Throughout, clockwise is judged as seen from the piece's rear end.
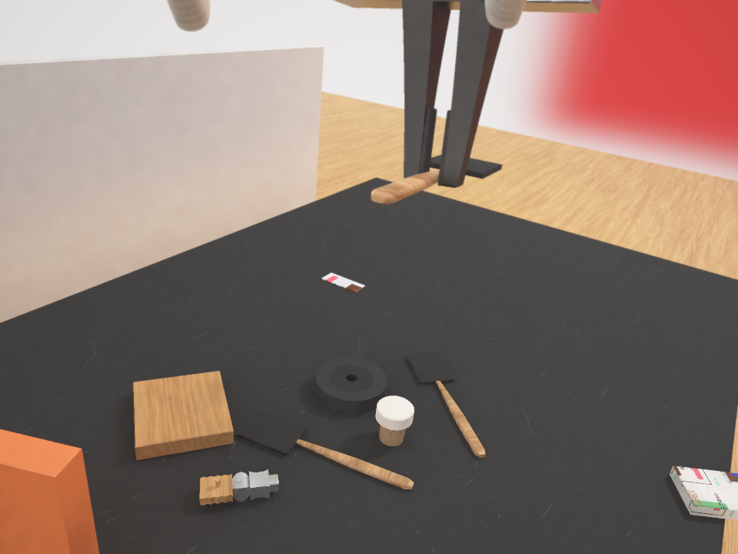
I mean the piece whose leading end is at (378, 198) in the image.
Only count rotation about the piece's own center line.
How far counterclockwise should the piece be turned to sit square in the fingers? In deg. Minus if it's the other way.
-4
